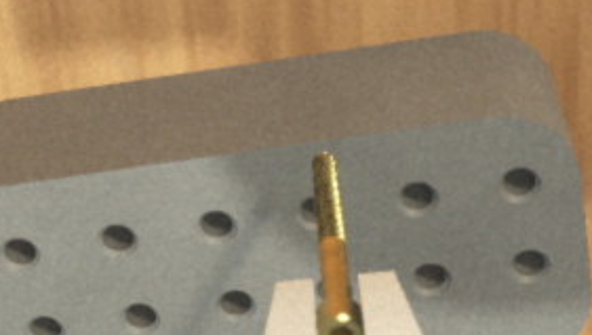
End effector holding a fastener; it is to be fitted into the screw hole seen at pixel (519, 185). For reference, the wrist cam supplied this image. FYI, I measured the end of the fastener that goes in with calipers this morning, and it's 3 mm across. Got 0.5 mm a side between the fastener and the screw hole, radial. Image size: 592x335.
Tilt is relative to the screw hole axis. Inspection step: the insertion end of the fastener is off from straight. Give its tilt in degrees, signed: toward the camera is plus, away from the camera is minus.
3°
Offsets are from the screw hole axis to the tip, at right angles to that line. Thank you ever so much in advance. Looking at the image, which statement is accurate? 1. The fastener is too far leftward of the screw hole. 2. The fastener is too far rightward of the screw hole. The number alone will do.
1
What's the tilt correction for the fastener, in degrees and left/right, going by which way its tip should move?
2° right
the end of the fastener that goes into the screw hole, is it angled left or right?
left
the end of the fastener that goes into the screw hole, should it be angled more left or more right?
right
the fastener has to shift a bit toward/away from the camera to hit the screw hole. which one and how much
away, 13 mm
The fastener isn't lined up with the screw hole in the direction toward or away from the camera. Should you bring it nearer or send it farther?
Farther
